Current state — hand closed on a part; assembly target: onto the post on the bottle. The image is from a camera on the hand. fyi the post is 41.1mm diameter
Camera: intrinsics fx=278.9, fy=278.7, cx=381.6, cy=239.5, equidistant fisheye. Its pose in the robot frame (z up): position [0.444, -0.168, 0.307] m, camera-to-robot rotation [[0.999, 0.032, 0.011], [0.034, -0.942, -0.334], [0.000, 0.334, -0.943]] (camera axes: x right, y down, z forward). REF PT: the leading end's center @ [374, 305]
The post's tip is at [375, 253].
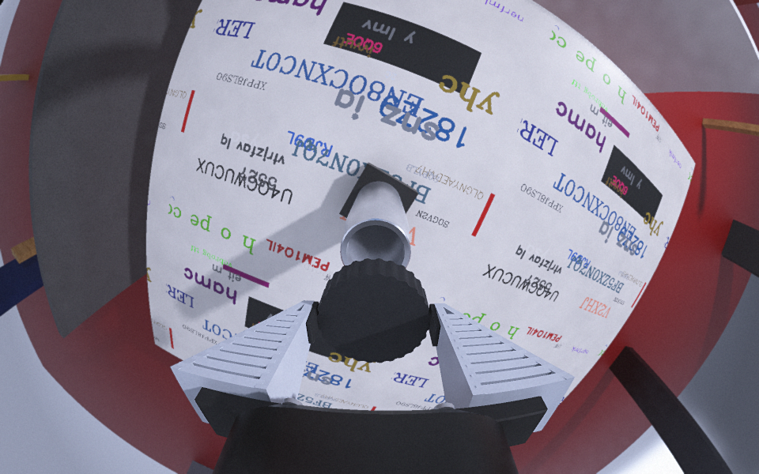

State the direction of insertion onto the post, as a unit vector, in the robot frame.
[0.00, 0.00, -1.00]
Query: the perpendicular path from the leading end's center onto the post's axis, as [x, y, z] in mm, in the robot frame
[-0.6, 8.6, 0.0]
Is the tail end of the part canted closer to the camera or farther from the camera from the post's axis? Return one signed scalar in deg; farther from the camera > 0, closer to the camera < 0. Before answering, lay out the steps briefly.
If it were straight, the part would be seen about 33° from end-on
It's seen about 35° from end-on
Its tail end leans 35 - 33 = 2° farther from the camera, so its leading end points closer to the camera
Final answer: 2
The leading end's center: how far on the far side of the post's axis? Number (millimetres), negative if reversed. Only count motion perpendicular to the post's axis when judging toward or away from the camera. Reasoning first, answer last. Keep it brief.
Leading end at [374, 305], post at [375, 253]
Gap along the axis ≈ 41.4 mm
Pushed straight on, it lands at [376, 266]
Its miss has a component of 13.5 px farther from the camera
Scale that way ≈ 1.58 px/mm
Offset = 13.5 / 1.58 = 8.5 mm
Final answer: 8.5
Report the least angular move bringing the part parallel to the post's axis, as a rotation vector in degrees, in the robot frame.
[-2, 0, 0]
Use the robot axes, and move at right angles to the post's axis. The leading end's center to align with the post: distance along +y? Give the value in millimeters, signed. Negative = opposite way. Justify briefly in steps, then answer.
Move right ≈ -0.8 mm, along [1.00, -0.02, 0.00]
Move farther from the camera ≈ -8.6 mm, along [-0.02, -1.00, 0.00]
y: -0.8 × -0.02 + -8.6 × -1.0 = 8.6 mm
Final answer: 8.6
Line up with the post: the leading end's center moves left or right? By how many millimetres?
left, 0.8 mm
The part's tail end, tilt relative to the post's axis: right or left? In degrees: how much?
0°
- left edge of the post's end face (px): [341, 251]
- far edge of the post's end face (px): [373, 283]
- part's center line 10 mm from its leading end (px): [373, 318]
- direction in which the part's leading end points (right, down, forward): [0.01, -0.36, 0.93]
